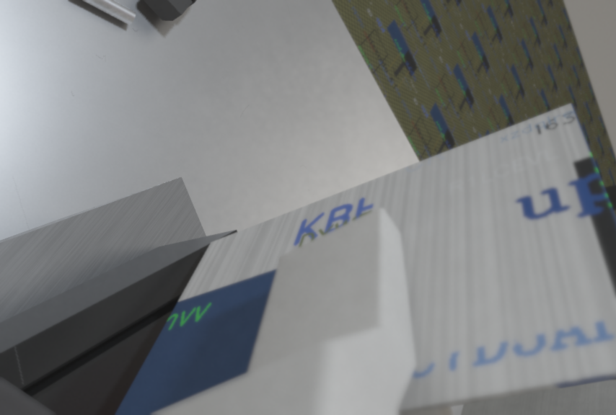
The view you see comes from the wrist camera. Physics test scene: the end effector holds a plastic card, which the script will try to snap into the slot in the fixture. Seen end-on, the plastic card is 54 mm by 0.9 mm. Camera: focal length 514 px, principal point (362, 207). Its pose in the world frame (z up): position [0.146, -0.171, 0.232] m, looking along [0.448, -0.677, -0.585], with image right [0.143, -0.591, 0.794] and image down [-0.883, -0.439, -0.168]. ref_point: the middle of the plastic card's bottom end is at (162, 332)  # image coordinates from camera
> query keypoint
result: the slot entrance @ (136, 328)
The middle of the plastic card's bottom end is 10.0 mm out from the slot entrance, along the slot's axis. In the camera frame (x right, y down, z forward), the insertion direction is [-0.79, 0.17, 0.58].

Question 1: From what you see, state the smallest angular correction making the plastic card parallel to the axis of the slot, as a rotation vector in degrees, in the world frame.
[-6, -13, 0]

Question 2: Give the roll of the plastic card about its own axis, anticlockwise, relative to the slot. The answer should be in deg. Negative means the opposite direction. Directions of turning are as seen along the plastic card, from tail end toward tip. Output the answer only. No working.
23

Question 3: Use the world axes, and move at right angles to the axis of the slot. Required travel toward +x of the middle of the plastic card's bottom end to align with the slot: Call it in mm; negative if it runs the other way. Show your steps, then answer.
Move toward the bottom of the picture ≈ -1.0 mm, along [-0.95, -0.31, 0.00]
Move further from the camera ≈ 0.0 mm, along [0.31, -0.95, 0.00]
x: -1.0 × -0.95 + 0.0 × 0.31 = 1.0 mm
So: 1.0

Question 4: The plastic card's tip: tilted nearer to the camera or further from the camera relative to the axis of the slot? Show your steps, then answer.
If it were straight, the plastic card would be seen about 32° from end-on
It's seen about 42° from end-on
Its tail end leans 42 - 32 = 10° further from the camera, so its tip points nearer to the camera
So: nearer

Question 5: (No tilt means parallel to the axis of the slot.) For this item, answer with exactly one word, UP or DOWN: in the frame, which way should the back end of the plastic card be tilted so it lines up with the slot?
DOWN

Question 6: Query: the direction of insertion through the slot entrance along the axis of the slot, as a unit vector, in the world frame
[0.00, 0.00, -1.00]

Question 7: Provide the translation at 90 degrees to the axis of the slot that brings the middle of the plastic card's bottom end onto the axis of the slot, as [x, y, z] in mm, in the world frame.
[1.0, 0.4, 0.0]

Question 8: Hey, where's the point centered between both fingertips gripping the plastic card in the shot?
(351, 263)

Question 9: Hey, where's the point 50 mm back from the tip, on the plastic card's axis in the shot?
(376, 266)

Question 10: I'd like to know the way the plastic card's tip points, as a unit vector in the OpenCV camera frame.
[-0.86, 0.31, 0.41]

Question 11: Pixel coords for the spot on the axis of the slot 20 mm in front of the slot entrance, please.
(192, 325)

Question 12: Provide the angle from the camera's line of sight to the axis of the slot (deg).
29°

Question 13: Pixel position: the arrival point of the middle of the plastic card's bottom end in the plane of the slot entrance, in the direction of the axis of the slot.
(136, 333)

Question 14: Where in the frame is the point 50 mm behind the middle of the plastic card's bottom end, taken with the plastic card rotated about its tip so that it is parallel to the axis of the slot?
(355, 323)
